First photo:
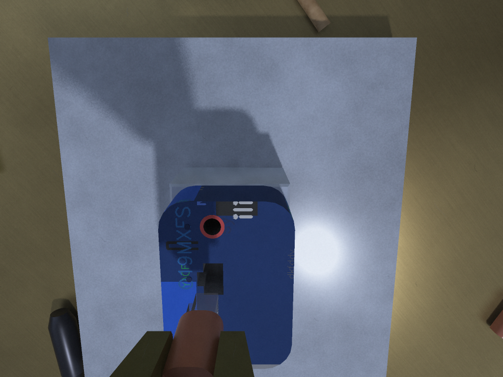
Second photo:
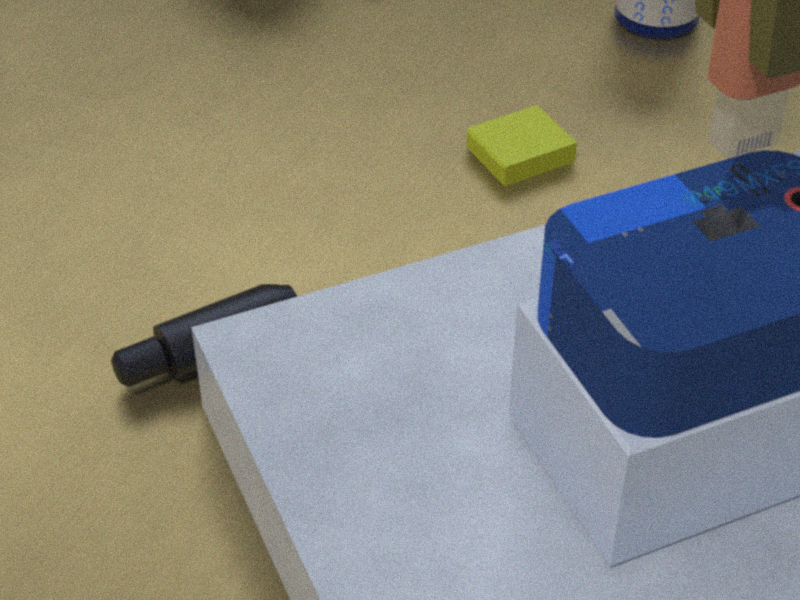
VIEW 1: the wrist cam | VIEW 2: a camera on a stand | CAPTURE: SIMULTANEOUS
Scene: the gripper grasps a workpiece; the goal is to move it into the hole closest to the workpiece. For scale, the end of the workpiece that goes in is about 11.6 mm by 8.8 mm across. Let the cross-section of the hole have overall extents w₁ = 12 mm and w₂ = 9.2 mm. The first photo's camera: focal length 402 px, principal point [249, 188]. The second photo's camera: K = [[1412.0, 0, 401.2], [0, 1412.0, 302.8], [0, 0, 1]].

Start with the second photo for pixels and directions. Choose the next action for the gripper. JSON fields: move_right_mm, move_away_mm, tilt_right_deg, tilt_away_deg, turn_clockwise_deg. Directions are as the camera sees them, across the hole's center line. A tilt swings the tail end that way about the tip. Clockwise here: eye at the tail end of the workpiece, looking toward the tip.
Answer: {"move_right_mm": 0.0, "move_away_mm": 0.1, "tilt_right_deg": 0, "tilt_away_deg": 0, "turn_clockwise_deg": 0}
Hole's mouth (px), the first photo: [213, 279]
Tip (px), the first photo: [207, 310]
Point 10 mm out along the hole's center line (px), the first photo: [210, 293]
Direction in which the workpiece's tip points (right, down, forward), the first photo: [0.00, -0.23, 0.97]
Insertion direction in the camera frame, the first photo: [0.00, -0.23, 0.97]
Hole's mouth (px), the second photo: [726, 223]
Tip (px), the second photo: [742, 143]
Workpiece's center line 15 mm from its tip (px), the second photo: [755, 78]
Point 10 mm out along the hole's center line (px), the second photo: [734, 185]
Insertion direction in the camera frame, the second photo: [0.00, 0.73, 0.68]
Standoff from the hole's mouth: 20.4 mm
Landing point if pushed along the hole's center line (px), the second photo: [726, 224]
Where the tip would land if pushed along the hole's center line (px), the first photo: [213, 279]

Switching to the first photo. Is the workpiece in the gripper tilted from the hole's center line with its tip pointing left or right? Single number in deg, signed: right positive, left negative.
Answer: 0.2
